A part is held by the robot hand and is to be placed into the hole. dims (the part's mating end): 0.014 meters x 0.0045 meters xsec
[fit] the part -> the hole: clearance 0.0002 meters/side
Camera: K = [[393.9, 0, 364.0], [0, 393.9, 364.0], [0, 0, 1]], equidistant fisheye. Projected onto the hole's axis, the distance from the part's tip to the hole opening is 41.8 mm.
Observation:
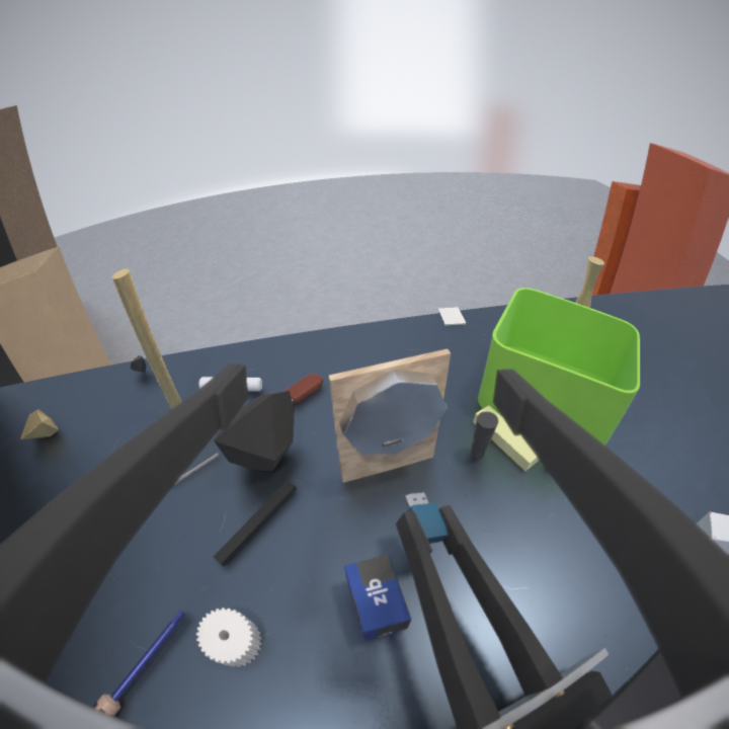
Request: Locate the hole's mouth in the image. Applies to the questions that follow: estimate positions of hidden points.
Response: (392, 442)

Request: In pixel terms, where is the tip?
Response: (415, 495)

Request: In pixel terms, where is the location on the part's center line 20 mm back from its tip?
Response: (427, 524)

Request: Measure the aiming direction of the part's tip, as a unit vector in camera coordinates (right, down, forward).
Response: [-0.26, -0.64, 0.72]

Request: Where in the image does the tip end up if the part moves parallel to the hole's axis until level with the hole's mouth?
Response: (391, 442)

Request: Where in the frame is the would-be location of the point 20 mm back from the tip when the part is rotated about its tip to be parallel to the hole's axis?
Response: (428, 523)

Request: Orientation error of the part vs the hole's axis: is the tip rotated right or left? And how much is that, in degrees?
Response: 2° right

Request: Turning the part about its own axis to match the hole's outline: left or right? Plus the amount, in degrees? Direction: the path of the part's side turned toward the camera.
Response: 21° left

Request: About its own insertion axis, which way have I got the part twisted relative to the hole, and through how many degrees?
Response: Clockwise, through 21 degrees.
